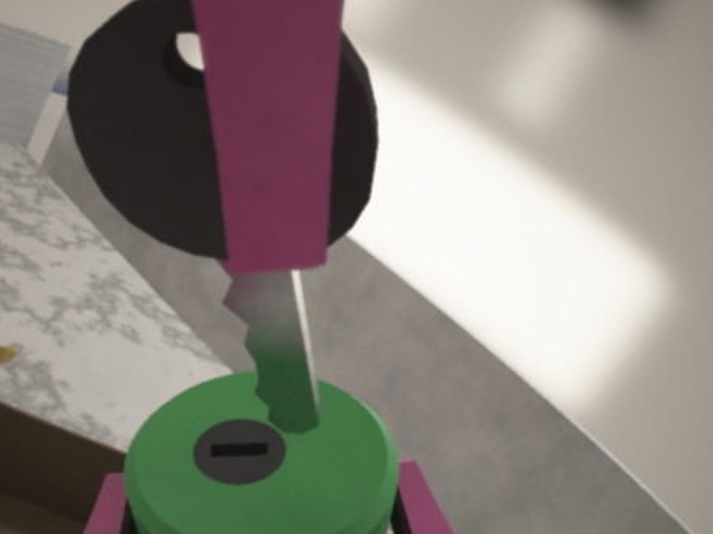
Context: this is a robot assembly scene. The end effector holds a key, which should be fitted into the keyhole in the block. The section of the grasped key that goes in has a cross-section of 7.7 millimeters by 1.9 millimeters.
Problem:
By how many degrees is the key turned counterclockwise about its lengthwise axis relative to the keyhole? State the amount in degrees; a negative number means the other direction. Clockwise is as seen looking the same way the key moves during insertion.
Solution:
-17
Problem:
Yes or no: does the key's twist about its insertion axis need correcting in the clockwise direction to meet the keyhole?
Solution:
No
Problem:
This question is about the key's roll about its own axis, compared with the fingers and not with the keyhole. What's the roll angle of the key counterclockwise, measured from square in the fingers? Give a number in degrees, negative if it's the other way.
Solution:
-23
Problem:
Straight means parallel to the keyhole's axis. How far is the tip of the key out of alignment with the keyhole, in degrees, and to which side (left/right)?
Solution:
8 degrees, right
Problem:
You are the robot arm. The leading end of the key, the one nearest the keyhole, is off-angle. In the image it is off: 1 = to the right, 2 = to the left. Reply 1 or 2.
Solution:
1
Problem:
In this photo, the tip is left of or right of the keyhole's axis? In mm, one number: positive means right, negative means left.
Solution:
7.5
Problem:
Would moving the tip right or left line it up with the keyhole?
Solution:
left
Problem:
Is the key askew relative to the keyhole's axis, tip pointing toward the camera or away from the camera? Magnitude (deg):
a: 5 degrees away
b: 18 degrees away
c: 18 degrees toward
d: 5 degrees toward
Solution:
b
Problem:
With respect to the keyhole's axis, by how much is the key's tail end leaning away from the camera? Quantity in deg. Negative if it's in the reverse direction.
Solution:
-18
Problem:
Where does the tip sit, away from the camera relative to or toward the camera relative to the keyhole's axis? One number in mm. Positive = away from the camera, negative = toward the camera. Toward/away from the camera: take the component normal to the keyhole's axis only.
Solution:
-4.5
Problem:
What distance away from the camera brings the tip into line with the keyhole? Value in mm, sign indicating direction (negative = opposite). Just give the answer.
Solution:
4.5
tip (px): [293, 427]
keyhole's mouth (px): [239, 450]
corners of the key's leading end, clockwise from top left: [286, 420], [303, 422], [300, 434], [282, 432]
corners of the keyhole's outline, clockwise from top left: [211, 444], [267, 442], [268, 455], [210, 457]
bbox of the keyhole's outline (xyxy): [210, 442, 268, 457]
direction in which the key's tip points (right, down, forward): [0.16, 0.64, 0.75]
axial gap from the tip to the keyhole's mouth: 8.3 mm
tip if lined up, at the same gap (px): [235, 407]
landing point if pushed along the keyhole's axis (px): [292, 470]
